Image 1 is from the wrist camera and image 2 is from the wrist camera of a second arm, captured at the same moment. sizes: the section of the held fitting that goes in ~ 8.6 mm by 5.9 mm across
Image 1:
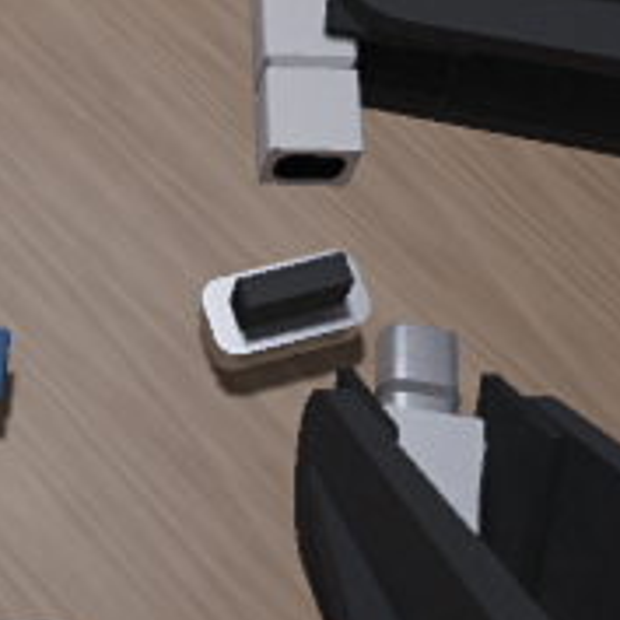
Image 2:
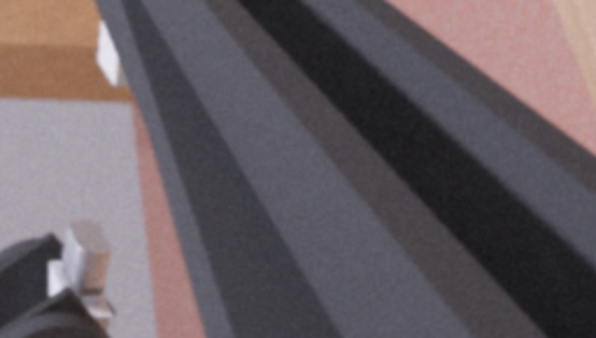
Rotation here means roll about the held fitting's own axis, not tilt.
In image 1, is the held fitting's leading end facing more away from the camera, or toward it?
Away

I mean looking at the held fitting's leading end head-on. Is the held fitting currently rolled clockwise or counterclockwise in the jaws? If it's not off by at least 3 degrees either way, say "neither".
Counterclockwise

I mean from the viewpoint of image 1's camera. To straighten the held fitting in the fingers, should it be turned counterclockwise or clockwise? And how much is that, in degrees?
Counterclockwise, 6 degrees

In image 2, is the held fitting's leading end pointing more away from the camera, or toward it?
Toward
